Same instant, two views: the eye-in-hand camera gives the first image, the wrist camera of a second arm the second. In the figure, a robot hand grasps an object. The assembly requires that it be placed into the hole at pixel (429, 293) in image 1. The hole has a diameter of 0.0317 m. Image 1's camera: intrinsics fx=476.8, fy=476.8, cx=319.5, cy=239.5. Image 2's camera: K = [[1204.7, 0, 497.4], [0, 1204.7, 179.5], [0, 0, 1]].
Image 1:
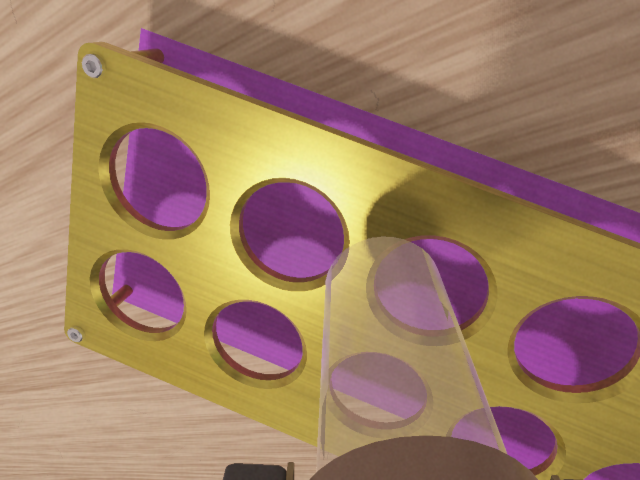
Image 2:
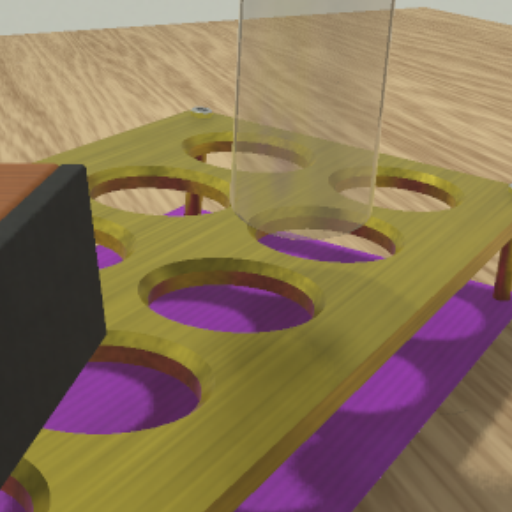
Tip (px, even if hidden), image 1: (382, 286)
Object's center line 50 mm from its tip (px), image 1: (408, 457)
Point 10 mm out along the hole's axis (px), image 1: (428, 313)
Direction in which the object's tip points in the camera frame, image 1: [0.04, -0.44, 0.90]
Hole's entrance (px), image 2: (233, 292)
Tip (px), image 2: (301, 206)
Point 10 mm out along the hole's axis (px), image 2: (238, 244)
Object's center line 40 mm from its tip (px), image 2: (316, 19)
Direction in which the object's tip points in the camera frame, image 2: [-0.14, 0.87, 0.47]
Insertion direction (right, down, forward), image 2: [-0.15, 0.95, 0.29]
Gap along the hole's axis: 15.4 mm
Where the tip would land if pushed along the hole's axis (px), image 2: (293, 277)
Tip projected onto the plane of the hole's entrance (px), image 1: (388, 257)
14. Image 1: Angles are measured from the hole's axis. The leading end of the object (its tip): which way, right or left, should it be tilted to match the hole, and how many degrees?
Right, 11.5°
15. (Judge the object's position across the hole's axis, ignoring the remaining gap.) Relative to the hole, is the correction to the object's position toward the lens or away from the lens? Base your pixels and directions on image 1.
Away from the lens
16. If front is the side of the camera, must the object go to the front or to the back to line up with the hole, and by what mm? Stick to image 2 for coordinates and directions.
To the front, 10.4 mm.
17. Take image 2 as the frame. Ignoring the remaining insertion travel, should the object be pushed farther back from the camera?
No.
